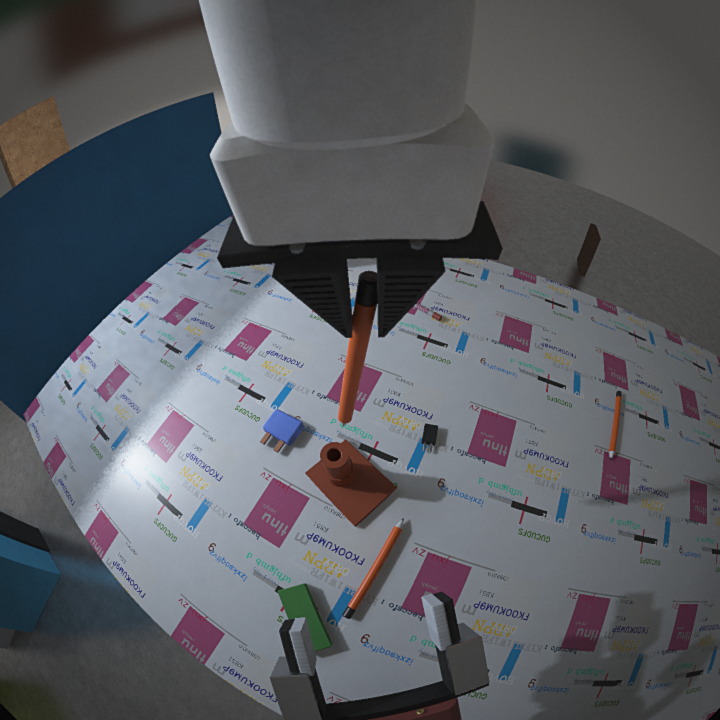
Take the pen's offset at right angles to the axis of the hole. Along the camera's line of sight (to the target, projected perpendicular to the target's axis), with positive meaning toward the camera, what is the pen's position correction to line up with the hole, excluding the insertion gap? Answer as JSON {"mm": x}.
{"mm": -16}
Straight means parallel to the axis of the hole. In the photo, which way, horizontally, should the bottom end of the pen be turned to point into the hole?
Right
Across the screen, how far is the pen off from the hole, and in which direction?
14 mm to the right
